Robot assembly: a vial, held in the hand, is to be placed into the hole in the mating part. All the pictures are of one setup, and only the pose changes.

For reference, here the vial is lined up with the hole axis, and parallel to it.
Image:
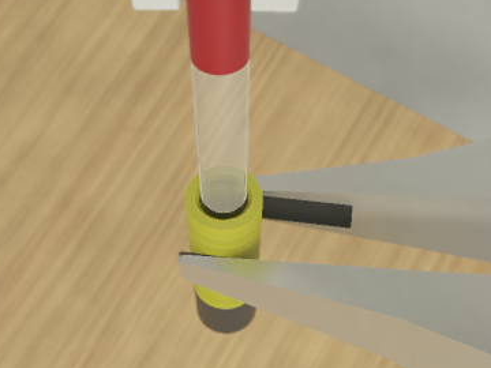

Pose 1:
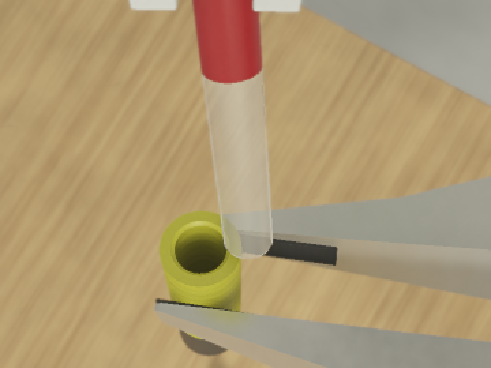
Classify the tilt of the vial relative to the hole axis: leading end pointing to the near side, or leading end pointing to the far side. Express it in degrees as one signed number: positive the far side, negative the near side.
-21
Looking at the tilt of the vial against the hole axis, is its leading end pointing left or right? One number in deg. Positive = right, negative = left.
3

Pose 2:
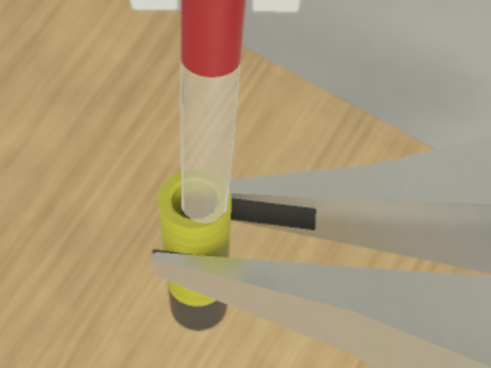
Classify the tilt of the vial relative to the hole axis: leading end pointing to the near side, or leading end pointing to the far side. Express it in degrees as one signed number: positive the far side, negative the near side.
-2
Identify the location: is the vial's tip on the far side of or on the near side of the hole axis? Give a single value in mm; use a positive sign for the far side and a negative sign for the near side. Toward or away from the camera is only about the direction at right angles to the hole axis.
-9
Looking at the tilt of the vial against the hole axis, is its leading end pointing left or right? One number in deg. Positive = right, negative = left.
-2

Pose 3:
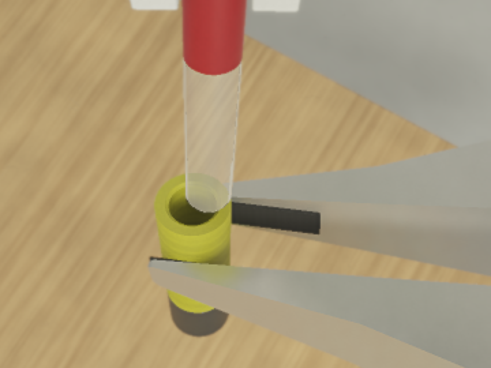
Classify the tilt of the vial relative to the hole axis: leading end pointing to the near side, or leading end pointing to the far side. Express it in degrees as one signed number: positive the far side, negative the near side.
0
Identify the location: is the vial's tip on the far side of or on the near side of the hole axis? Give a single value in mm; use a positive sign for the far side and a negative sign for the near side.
0
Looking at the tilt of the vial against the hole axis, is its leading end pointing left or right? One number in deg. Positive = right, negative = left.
-2

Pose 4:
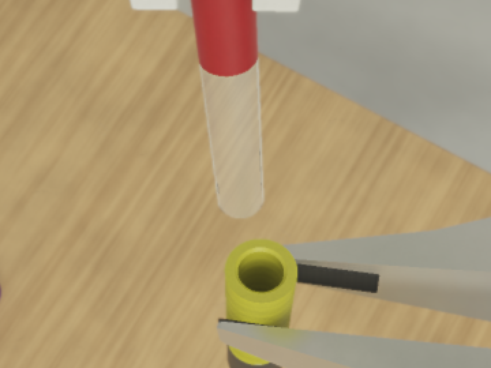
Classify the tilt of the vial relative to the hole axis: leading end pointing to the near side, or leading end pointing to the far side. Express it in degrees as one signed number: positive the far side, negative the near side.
-1
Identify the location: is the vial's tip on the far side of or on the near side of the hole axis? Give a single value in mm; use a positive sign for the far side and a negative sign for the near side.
6
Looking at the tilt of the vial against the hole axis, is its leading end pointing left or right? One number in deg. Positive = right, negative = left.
3
